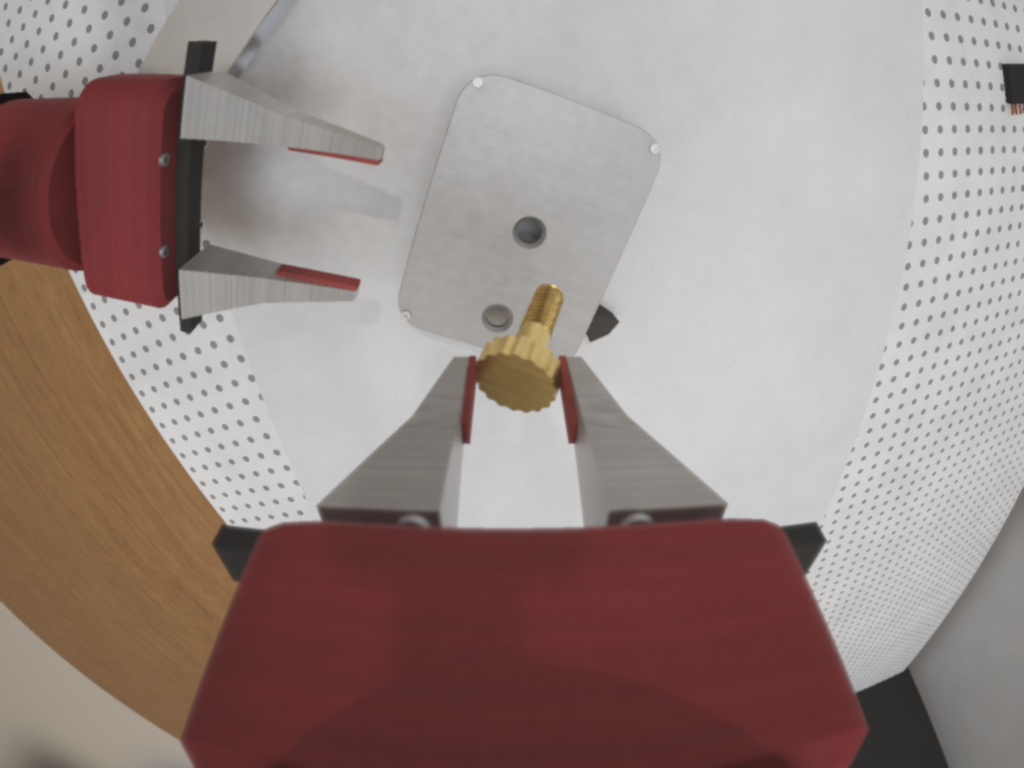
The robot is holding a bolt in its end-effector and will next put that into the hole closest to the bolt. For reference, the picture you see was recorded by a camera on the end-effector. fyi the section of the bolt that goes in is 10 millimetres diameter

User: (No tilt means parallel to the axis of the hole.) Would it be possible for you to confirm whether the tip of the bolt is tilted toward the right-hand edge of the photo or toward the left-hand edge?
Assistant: It is tilted toward the right-hand edge.

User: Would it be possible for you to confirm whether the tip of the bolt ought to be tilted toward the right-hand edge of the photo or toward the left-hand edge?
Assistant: It ought to be tilted toward the left-hand edge.

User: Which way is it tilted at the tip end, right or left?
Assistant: right

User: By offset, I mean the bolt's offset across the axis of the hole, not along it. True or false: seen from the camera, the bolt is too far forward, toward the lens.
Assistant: False

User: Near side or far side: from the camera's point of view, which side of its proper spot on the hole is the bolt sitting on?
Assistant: Far side

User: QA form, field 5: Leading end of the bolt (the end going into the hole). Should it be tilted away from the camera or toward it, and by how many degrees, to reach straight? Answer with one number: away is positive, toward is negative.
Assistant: 13.8°

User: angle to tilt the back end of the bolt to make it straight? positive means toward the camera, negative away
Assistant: +13.8°

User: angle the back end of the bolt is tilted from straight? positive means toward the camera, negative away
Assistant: -13.8°

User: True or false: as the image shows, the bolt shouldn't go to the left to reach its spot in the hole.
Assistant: False

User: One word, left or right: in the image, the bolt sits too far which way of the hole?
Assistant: right
